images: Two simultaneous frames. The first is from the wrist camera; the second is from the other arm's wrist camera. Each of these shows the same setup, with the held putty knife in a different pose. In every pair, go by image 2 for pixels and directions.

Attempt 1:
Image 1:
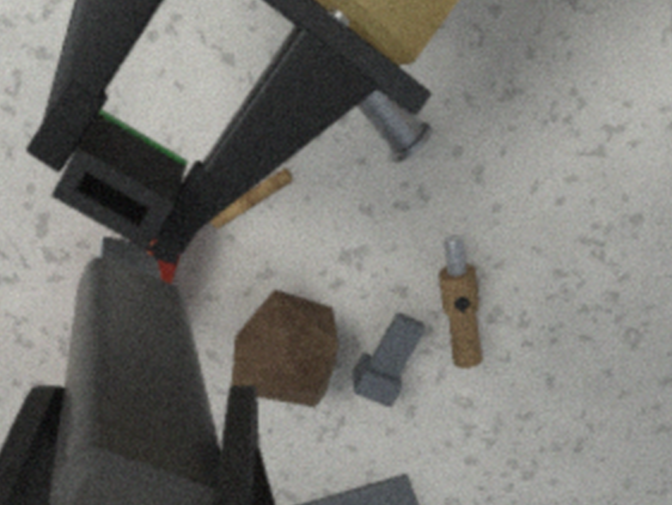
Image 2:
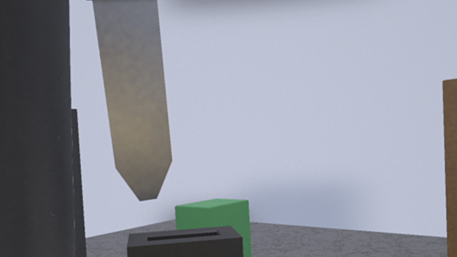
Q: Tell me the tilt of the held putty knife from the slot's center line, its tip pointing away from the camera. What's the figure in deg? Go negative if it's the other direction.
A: 13.7
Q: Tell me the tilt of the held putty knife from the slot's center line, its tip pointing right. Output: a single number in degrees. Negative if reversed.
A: 2.6

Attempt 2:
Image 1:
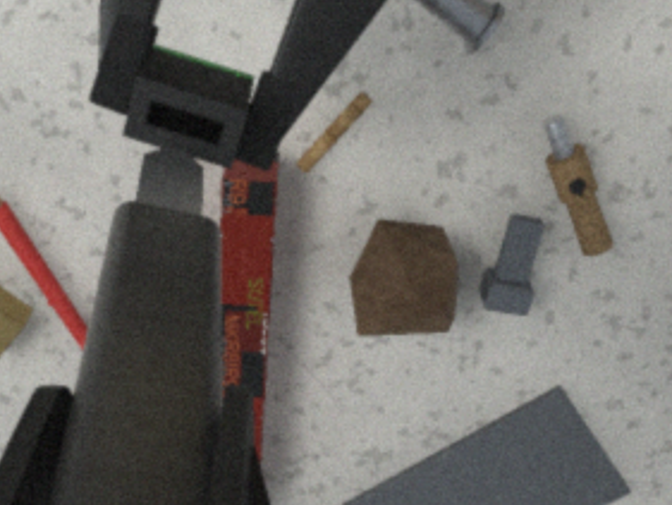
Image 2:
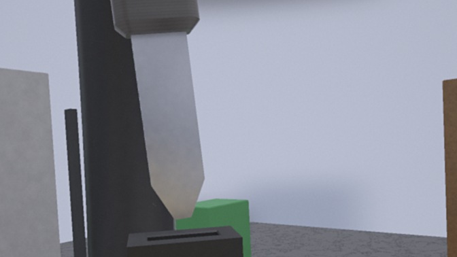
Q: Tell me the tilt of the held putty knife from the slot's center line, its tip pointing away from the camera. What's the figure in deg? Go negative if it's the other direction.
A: 0.2
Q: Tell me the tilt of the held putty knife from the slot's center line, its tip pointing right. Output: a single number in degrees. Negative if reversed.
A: 4.5

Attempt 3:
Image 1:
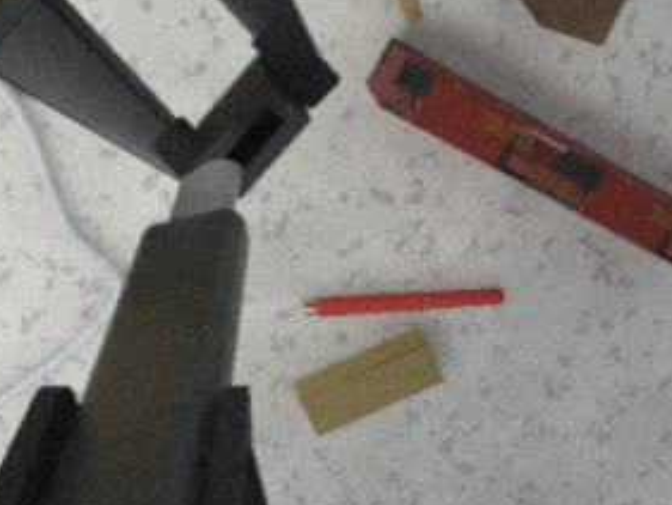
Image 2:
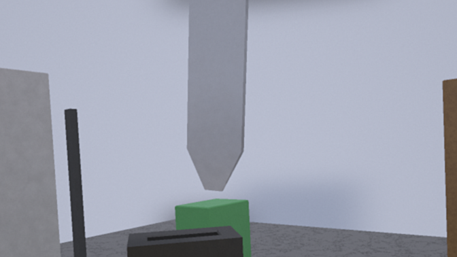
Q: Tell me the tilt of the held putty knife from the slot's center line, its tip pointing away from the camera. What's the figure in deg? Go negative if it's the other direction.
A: 3.1
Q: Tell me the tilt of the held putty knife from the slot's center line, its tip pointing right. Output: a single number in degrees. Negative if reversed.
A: -3.8

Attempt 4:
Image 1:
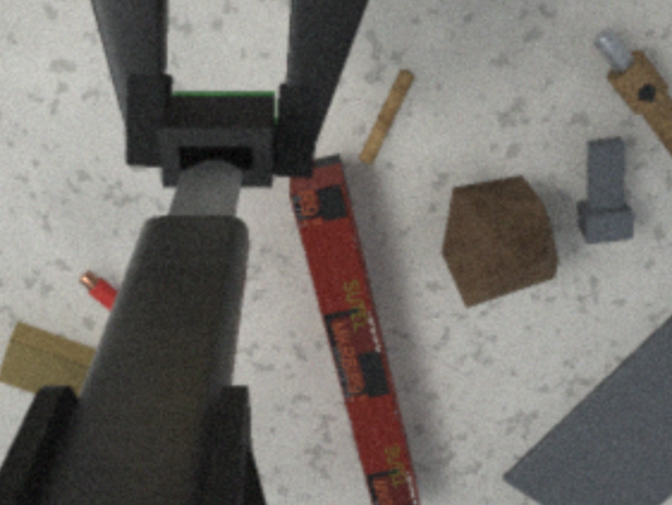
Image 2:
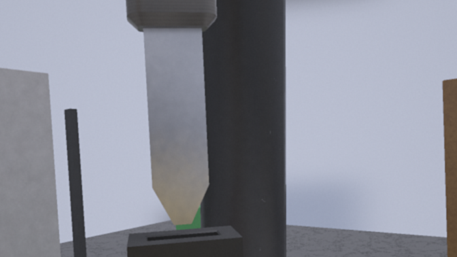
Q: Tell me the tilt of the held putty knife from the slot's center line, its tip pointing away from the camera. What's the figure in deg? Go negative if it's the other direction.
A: 0.0
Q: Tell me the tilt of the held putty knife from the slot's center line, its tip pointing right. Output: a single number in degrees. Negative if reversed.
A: 0.0

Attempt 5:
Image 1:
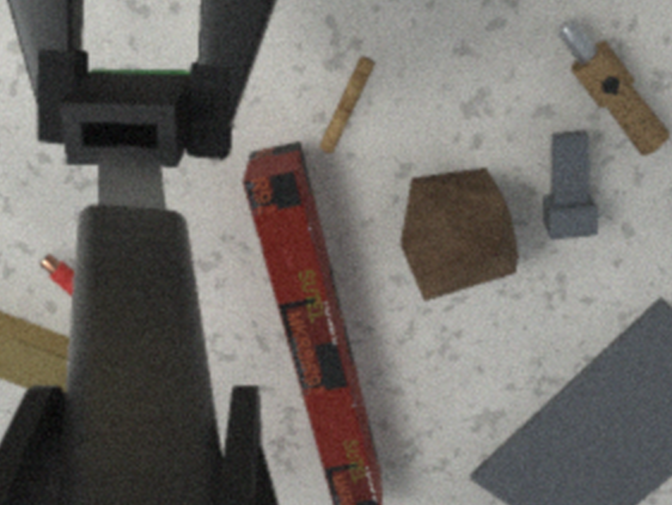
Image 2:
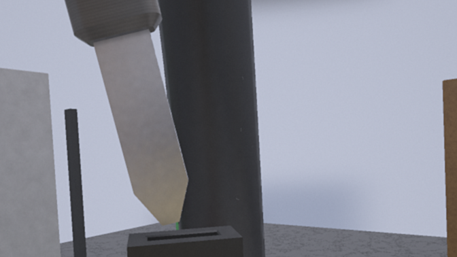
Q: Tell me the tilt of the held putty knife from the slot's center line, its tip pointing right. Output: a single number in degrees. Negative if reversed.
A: 11.6
